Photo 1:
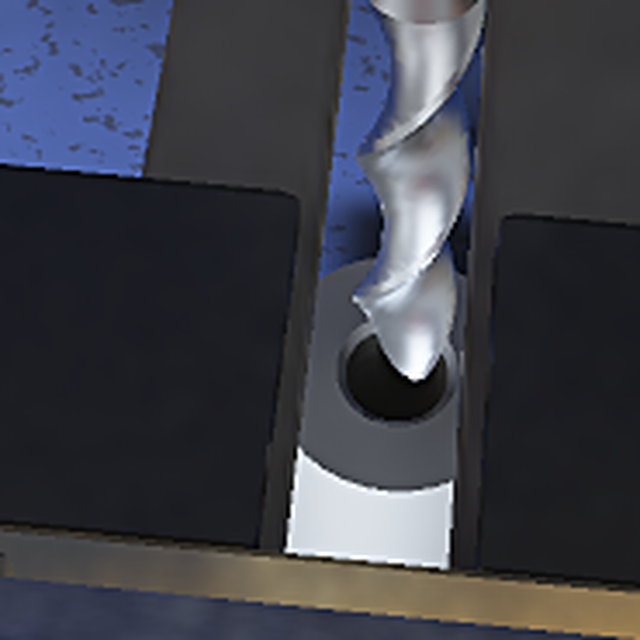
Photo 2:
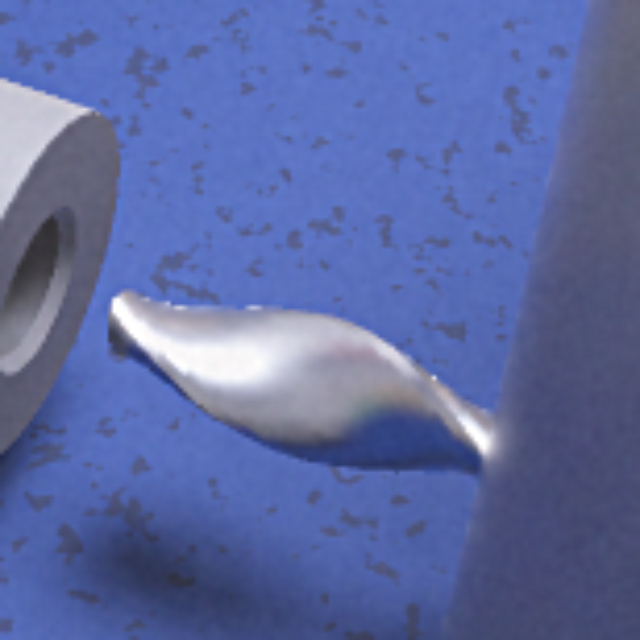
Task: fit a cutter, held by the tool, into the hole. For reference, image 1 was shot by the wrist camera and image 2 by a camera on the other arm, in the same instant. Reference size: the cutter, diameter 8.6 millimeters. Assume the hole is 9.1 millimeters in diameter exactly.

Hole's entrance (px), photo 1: x=397, y=369
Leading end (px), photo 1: x=401, y=337
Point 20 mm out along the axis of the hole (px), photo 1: x=409, y=253
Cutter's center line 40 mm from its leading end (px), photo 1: x=417, y=76
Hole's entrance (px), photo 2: x=38, y=290
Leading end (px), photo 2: x=126, y=324
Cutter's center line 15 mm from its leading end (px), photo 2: x=363, y=403
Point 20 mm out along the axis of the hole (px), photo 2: x=346, y=406
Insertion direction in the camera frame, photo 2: [-0.90, -0.37, 0.21]
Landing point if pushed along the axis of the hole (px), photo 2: x=37, y=291
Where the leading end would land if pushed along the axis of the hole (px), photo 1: x=398, y=369
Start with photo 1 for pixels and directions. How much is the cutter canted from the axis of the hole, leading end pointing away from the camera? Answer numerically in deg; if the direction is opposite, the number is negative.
2
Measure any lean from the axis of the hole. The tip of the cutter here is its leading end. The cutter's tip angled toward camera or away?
away
